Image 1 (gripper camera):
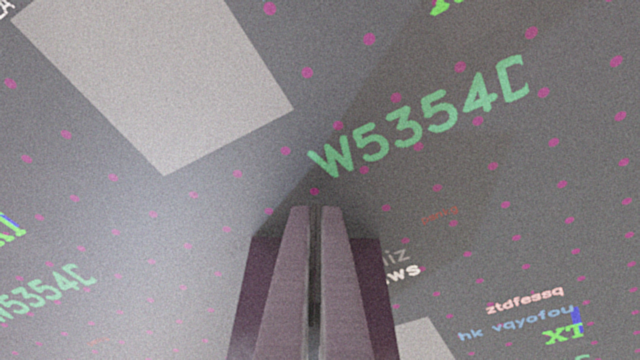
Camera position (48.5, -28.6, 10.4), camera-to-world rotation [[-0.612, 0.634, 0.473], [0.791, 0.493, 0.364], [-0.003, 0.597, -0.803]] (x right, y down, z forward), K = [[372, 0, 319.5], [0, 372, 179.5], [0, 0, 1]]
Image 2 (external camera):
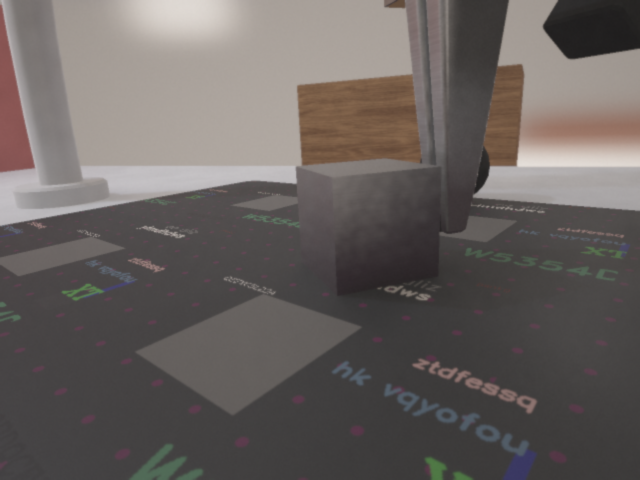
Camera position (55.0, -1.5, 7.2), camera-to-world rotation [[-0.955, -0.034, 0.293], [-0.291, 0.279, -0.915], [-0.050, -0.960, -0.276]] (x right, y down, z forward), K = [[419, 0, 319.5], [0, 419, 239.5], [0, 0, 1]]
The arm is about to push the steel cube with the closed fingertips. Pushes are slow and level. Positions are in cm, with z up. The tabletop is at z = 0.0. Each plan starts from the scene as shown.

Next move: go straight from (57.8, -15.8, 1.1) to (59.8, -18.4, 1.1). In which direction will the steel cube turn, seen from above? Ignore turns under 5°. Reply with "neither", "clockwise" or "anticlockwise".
clockwise

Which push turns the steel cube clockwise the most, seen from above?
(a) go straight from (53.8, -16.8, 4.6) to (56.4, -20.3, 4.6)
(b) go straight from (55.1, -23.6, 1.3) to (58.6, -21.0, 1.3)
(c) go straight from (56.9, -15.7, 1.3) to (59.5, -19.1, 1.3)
(c)

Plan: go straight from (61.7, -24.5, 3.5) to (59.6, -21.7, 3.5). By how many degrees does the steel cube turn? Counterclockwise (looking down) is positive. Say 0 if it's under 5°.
0

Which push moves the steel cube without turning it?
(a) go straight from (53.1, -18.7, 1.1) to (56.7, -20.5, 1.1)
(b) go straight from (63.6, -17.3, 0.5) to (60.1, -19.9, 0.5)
(b)

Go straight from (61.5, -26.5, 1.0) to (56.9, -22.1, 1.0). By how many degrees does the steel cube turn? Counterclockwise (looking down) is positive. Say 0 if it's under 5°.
-43

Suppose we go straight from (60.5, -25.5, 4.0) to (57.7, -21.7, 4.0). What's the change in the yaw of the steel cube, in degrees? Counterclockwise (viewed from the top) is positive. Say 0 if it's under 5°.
-31

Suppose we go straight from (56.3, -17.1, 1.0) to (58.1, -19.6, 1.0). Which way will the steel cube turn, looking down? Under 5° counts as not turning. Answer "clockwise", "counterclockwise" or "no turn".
no turn

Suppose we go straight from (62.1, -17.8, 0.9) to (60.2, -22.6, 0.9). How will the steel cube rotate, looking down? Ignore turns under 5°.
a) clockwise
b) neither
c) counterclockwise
a
